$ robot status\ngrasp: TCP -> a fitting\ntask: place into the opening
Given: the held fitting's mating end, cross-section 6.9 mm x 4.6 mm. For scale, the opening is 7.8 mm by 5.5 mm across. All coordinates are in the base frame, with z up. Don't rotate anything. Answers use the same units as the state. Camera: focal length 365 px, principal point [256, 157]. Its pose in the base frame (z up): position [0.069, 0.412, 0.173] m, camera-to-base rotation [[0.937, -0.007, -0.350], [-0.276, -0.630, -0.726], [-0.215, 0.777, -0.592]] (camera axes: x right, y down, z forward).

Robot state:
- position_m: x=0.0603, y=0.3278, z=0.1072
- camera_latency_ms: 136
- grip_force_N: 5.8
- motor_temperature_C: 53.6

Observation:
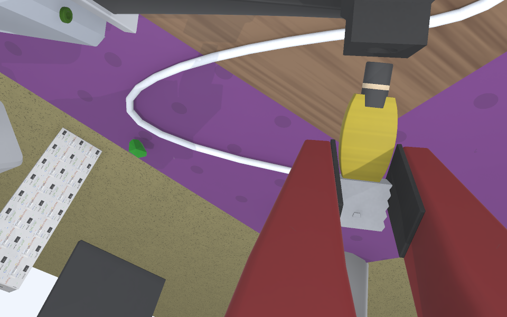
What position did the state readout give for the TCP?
x=0.0603, y=0.3278, z=0.1072
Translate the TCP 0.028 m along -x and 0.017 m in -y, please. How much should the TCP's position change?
x=-0.0280, y=-0.0170, z=0.0000
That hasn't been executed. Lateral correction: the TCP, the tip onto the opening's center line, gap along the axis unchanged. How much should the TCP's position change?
x=0.0002, y=0.0018, z=0.0016
